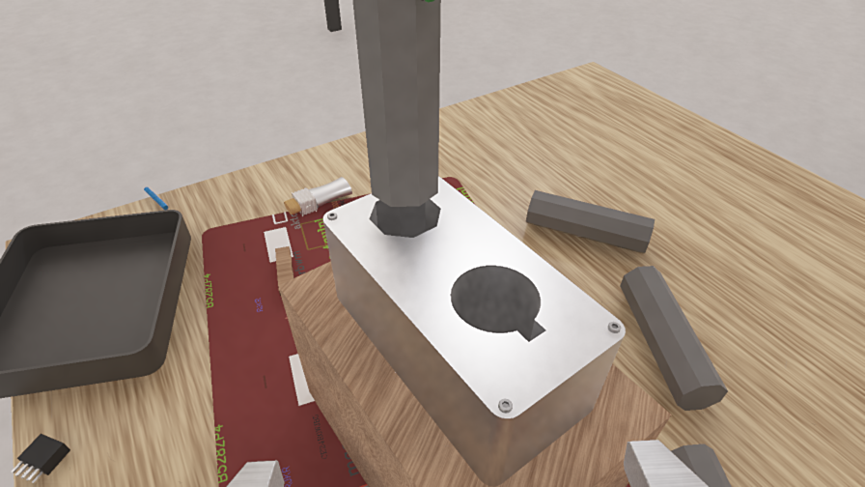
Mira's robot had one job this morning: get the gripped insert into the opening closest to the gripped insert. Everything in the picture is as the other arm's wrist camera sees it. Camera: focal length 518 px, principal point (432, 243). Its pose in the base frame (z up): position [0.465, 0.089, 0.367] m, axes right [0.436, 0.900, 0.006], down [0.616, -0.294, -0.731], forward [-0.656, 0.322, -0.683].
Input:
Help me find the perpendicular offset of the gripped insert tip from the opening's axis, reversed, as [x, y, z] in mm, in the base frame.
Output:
[6.1, -2.8, 0.0]

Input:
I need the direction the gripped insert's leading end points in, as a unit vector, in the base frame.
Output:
[0.00, 0.00, -1.00]

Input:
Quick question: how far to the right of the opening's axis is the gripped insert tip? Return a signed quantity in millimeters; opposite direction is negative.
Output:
+0.3

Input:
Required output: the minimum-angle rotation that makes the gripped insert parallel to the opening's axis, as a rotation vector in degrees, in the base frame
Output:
[0, 0, 0]

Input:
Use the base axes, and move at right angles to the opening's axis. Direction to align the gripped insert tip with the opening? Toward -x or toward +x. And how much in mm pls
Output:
+x, 6.1 mm

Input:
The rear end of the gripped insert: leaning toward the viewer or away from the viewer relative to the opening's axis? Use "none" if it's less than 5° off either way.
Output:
none

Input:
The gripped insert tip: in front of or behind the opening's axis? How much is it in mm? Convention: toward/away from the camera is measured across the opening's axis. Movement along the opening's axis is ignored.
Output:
behind, 6.8 mm

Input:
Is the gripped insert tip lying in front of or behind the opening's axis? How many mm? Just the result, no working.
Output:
behind, 6.8 mm

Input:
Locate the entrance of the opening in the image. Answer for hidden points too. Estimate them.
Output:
(405, 213)

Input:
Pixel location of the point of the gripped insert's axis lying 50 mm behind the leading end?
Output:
(401, 99)

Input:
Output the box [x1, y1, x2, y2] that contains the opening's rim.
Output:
[370, 192, 440, 237]

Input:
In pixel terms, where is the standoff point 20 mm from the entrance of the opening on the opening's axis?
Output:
(404, 183)

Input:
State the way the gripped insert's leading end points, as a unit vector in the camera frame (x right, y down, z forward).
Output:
[0.00, 0.73, 0.69]

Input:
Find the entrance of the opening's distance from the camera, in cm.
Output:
28.1 cm

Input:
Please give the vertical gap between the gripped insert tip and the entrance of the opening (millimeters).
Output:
13.7 mm

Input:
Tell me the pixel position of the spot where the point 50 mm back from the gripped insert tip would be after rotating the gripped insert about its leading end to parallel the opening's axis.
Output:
(401, 99)

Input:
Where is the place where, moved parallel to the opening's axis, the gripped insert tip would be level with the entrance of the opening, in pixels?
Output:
(405, 205)
